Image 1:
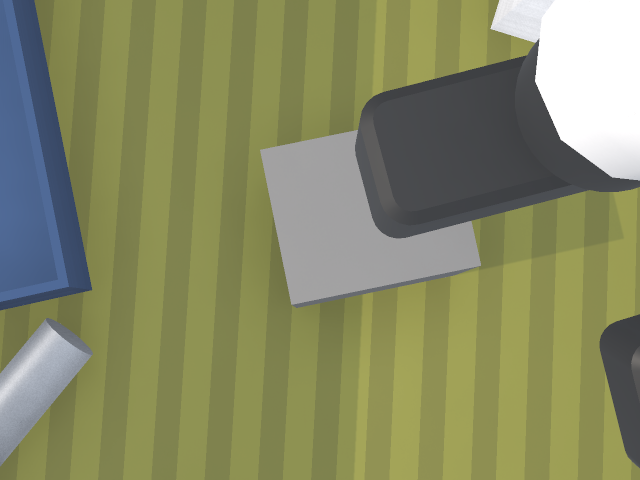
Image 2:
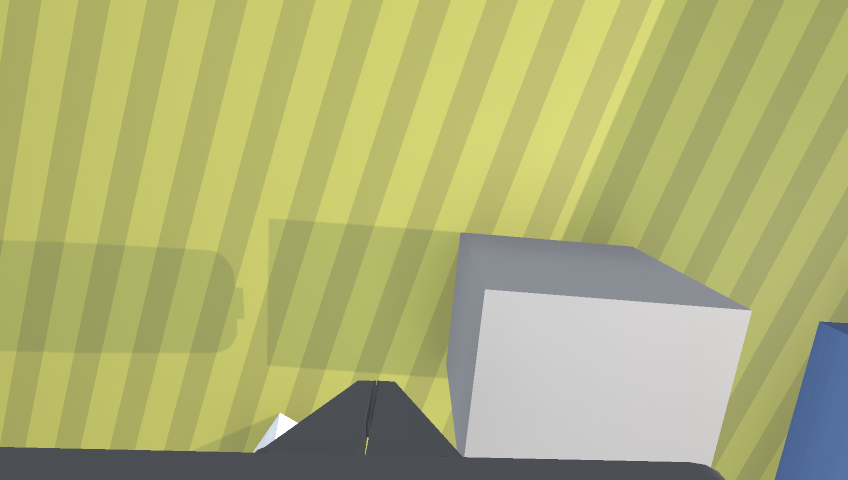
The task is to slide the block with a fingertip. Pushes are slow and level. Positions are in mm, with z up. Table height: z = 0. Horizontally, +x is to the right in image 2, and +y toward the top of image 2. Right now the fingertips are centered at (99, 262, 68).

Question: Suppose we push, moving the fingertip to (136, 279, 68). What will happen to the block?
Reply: It slides, and turns clockwise by about 10° (seen from above).

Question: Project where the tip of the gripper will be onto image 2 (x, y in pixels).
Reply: (499, 337)

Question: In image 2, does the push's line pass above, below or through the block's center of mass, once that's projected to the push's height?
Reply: Above it

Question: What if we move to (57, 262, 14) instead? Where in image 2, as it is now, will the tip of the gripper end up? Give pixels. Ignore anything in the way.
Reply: (288, 319)

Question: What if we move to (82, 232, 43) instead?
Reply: (339, 424)
